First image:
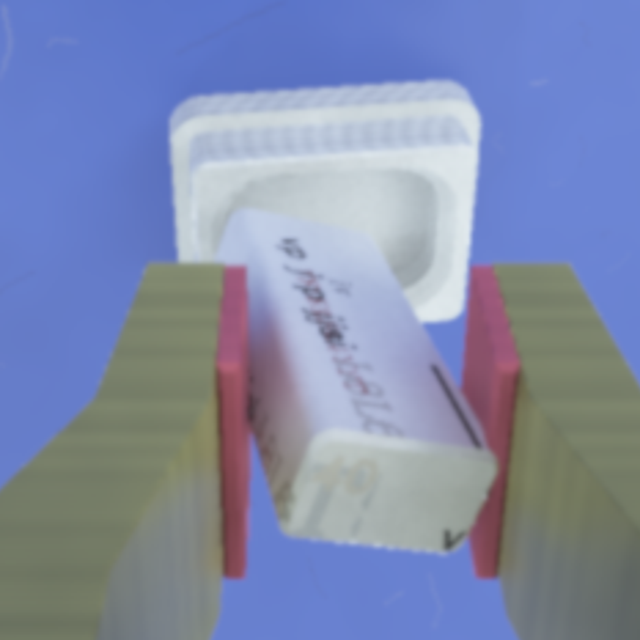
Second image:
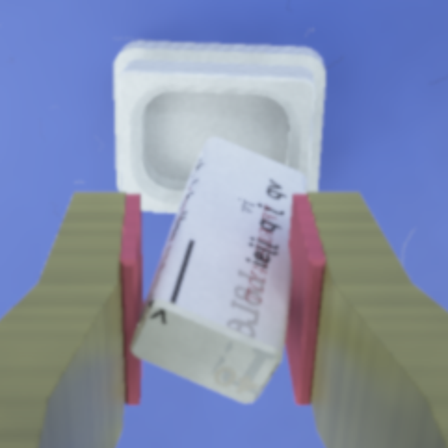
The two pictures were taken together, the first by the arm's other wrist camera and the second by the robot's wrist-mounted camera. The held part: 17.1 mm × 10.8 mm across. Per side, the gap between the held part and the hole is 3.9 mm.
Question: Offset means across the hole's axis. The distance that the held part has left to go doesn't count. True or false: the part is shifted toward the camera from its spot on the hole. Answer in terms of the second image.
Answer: False

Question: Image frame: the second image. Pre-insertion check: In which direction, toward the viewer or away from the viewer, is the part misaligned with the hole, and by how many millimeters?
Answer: Away from the viewer, 2.2 mm

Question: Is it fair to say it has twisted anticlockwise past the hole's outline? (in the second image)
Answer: No
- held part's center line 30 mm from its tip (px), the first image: (366, 434)

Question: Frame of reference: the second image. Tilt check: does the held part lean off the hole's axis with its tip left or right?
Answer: right

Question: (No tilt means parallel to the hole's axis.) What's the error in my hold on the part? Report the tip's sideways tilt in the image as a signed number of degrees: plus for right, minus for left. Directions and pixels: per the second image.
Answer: 5.0°

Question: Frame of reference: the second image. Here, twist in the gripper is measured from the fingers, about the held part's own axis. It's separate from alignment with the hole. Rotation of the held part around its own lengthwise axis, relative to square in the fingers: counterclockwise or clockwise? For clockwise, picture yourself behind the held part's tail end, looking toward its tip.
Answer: clockwise
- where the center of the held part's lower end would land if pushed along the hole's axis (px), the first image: (285, 233)
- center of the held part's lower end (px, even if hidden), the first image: (290, 260)

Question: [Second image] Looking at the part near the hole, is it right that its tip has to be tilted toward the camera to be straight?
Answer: No

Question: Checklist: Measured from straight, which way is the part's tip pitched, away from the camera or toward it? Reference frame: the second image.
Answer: The tip is pitched 8.6° toward the camera.
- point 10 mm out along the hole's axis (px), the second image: (208, 175)
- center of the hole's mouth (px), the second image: (213, 148)
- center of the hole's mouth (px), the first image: (335, 248)
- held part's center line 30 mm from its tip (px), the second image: (214, 308)
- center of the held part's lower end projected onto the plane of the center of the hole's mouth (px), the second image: (248, 164)
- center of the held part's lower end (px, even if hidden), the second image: (247, 177)
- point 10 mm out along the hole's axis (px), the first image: (349, 306)

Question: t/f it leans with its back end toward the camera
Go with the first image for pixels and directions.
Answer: true

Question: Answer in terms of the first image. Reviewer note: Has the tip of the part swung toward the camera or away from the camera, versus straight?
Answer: The tip has swung 6.9° away from the camera.

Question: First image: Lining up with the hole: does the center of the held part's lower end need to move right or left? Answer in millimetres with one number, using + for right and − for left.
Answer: 5.3

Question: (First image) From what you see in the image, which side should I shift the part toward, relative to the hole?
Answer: The right
